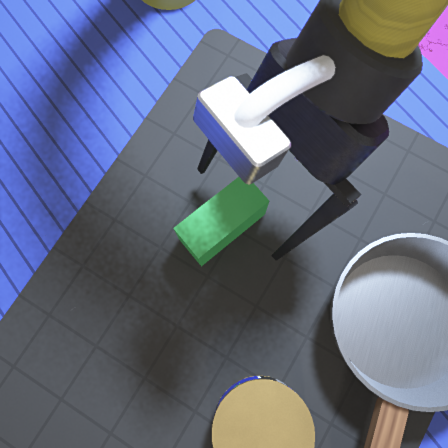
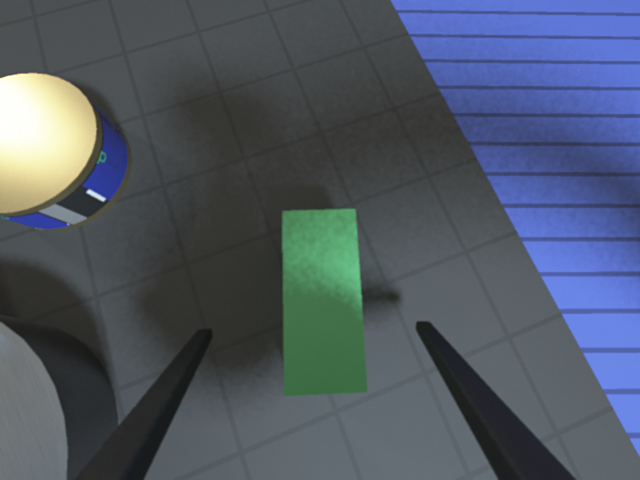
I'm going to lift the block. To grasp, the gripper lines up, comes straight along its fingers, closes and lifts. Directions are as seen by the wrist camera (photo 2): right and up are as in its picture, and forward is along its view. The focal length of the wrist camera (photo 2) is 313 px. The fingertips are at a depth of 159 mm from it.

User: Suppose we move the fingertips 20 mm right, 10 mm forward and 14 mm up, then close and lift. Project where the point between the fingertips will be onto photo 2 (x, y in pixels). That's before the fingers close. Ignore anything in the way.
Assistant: [352, 297]

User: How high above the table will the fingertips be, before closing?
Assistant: 21 mm

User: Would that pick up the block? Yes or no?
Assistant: Yes

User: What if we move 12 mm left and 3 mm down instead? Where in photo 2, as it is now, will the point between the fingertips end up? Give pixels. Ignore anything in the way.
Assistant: [290, 334]

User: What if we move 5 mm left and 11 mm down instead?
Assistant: [305, 350]

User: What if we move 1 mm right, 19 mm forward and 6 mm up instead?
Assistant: [316, 309]

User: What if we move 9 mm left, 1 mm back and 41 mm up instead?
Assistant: [297, 248]

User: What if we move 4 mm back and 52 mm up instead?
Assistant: [314, 225]

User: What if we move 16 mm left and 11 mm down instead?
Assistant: [284, 349]
